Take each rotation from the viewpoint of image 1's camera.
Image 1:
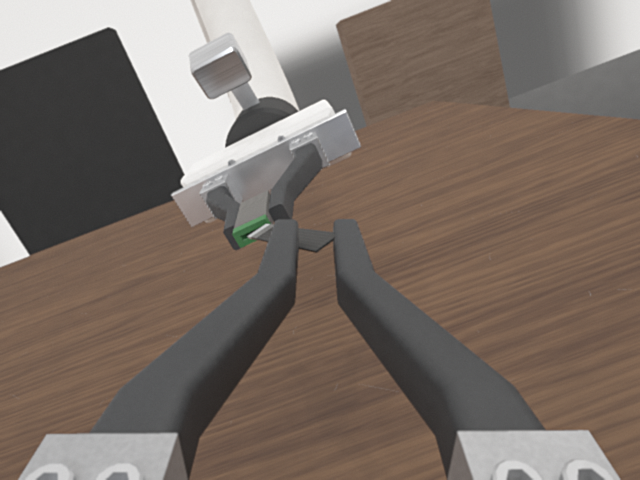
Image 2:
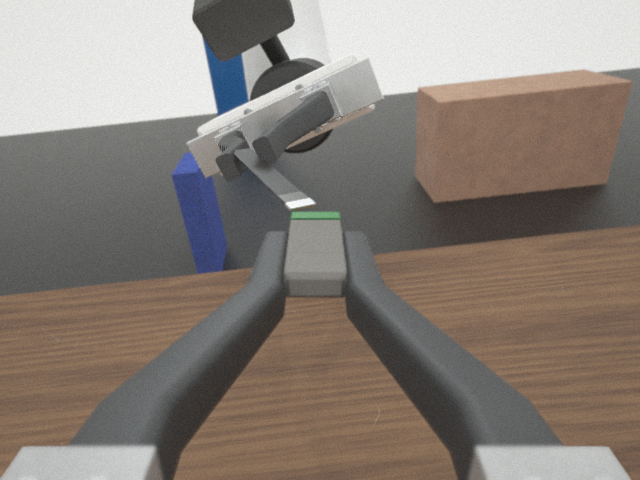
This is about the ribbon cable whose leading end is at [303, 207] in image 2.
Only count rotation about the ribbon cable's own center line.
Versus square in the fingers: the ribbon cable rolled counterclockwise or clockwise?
counterclockwise
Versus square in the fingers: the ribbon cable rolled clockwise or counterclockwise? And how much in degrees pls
30.5° counterclockwise
